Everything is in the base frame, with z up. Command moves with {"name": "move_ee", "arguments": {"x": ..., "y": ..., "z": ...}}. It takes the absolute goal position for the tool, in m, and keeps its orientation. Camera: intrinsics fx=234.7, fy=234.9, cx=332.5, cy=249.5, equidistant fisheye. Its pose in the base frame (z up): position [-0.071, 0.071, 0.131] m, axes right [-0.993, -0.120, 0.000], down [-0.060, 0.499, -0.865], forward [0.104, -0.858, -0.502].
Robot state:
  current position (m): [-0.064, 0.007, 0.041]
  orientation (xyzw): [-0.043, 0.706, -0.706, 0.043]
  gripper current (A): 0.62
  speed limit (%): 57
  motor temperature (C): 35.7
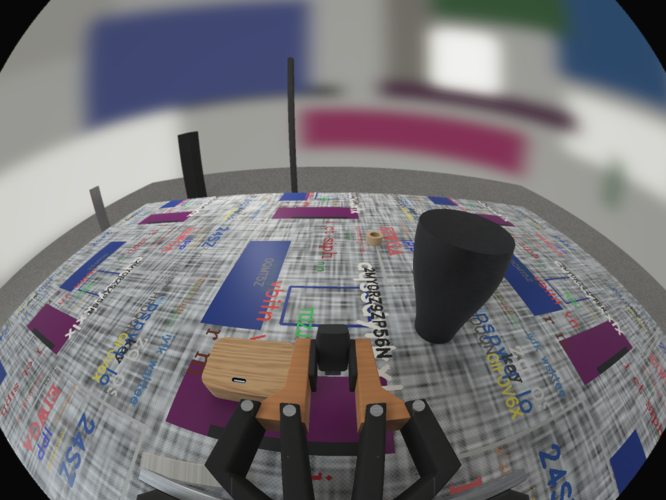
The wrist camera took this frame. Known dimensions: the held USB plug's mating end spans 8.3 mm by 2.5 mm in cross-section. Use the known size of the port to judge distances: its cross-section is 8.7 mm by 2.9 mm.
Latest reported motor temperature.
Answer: 35.7 C
